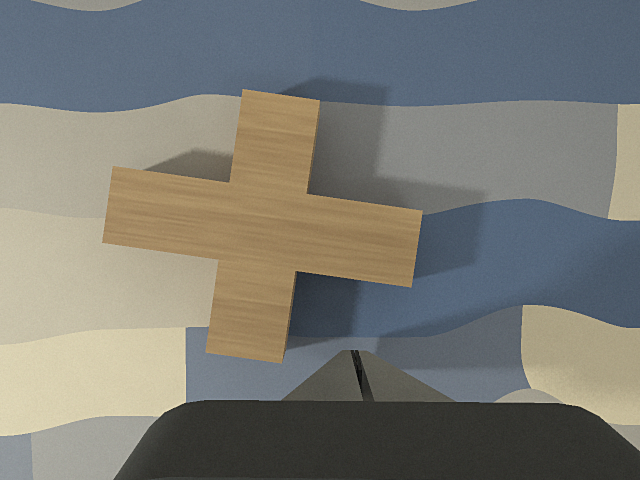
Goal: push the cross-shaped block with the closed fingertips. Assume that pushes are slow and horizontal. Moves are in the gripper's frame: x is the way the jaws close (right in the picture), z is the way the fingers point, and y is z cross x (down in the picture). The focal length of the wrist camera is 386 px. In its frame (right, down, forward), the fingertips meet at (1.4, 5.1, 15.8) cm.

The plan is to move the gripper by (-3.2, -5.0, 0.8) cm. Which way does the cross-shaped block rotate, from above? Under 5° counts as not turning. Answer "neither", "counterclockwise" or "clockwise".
neither

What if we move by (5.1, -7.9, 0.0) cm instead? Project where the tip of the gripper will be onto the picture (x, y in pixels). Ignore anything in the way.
(493, 171)
